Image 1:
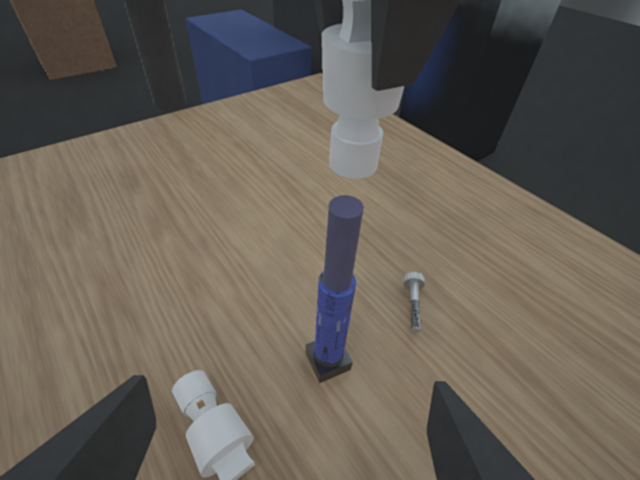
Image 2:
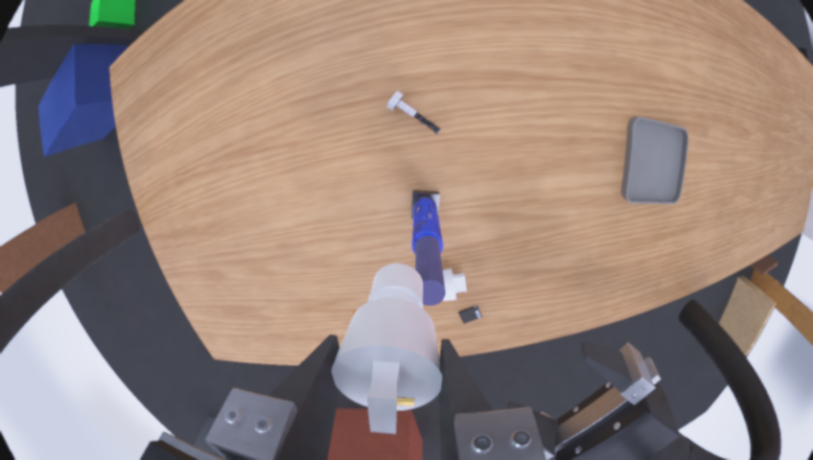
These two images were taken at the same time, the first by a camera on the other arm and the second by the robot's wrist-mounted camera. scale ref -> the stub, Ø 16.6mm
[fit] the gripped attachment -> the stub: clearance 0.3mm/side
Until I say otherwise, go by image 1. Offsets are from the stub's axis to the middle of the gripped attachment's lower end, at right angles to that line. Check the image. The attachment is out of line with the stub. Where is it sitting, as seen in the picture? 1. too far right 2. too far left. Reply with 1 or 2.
1
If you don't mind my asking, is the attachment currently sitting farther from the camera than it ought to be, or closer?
farther
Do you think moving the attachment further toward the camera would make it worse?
No
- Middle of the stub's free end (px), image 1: (346, 206)
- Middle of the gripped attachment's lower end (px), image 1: (353, 164)
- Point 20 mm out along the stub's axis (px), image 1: (350, 171)
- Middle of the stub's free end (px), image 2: (430, 293)
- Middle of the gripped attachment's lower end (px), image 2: (398, 284)
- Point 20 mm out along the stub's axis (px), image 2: (431, 318)
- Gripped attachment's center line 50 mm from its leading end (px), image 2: (388, 366)
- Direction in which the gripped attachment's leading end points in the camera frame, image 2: [0.03, -0.41, 0.91]
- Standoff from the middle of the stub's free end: 10 mm
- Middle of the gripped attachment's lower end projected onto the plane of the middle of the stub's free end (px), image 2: (399, 273)
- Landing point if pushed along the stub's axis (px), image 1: (351, 181)
